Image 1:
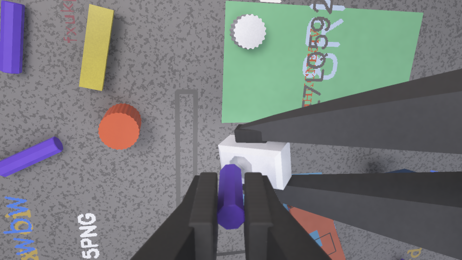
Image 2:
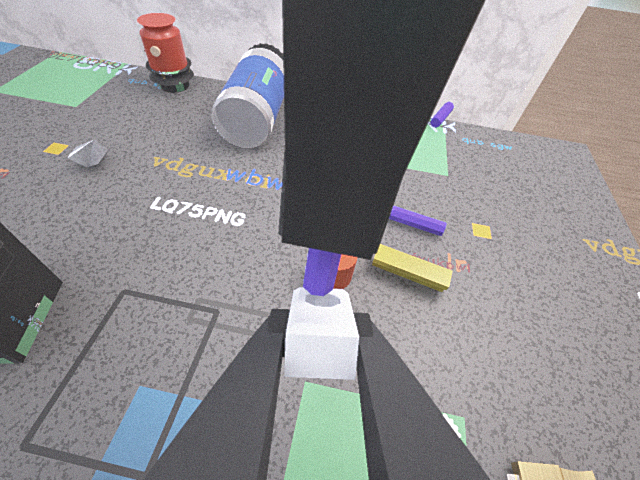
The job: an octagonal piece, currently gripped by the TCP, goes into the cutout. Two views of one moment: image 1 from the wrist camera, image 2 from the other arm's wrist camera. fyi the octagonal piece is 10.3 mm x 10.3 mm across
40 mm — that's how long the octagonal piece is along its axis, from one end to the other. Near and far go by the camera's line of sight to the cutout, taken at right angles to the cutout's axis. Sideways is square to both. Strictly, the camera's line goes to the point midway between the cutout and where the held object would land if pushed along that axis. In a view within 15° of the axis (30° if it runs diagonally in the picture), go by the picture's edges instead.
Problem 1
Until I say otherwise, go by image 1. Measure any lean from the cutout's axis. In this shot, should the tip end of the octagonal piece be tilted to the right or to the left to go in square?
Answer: It should be tilted to the right.
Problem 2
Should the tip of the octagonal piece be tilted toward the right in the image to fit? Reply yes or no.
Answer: yes
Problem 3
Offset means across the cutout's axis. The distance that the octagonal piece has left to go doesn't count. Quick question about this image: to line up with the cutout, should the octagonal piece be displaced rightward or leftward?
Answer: It should be displaced rightward.
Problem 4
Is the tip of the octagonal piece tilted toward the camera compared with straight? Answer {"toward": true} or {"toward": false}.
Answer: {"toward": false}
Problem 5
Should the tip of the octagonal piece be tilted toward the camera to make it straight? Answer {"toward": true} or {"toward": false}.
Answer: {"toward": true}
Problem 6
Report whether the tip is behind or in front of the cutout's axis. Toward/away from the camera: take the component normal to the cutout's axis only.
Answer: Behind
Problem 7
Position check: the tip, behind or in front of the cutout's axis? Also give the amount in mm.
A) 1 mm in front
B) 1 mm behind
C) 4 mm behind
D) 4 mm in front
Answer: C
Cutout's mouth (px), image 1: (240, 167)
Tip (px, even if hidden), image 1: (230, 173)
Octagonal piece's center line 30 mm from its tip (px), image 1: (230, 204)
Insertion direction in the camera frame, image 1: [0.45, -0.37, 0.81]
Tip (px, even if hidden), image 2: (317, 285)
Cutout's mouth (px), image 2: (322, 299)
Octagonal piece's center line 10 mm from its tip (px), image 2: (321, 264)
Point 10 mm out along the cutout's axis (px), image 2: (324, 271)
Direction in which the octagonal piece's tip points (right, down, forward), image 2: [-0.14, 0.75, 0.65]
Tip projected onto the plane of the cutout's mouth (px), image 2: (317, 294)
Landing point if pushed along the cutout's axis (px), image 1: (234, 170)
